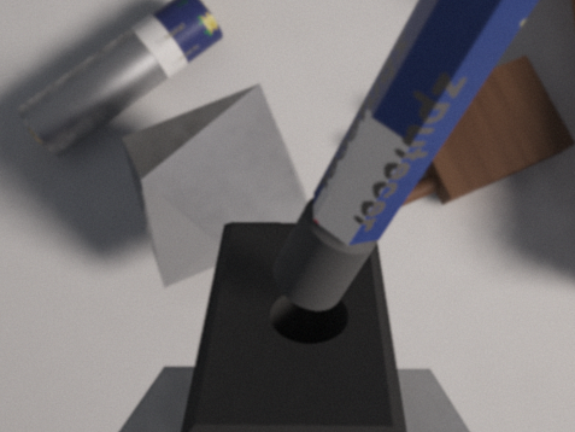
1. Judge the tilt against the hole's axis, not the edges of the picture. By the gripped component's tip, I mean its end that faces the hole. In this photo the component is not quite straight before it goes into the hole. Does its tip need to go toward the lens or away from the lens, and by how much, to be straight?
Toward the lens, 9°
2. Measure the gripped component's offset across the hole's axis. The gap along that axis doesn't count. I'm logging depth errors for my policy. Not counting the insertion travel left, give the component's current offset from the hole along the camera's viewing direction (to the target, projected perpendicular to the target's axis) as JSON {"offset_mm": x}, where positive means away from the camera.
{"offset_mm": 1.9}
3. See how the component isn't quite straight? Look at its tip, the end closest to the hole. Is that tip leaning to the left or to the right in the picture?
Left
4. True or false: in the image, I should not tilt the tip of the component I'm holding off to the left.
True
